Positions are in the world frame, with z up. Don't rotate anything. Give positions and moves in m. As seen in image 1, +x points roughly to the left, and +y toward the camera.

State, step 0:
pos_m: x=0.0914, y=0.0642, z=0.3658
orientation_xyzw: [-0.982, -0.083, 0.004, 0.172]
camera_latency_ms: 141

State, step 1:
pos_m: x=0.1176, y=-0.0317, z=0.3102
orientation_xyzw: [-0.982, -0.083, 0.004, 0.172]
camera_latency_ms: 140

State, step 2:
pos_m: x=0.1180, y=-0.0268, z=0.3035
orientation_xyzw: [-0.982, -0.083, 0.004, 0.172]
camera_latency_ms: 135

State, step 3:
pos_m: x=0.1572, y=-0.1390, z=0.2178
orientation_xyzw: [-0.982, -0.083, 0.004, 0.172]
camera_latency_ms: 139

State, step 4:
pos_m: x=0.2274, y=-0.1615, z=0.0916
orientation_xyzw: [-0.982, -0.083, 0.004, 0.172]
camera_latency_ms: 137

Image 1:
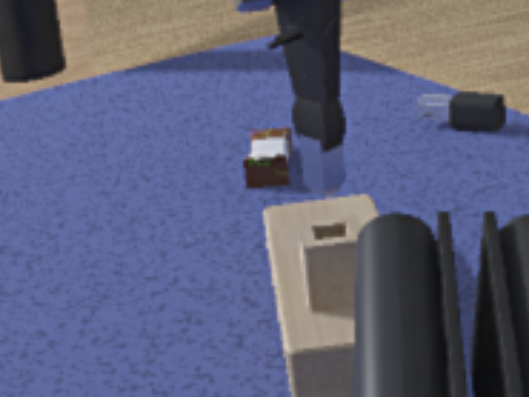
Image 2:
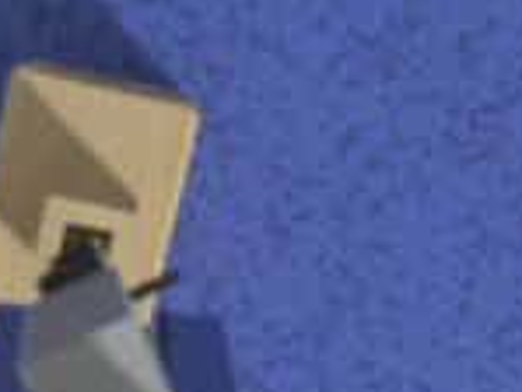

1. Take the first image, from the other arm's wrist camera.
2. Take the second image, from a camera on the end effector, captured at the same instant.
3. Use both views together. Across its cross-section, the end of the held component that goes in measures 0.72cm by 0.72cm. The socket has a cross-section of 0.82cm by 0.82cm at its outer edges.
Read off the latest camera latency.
137 ms
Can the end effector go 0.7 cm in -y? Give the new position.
x=0.2274, y=-0.1685, z=0.0916
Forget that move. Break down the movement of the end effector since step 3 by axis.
x=0.0702, y=-0.0225, z=-0.1262
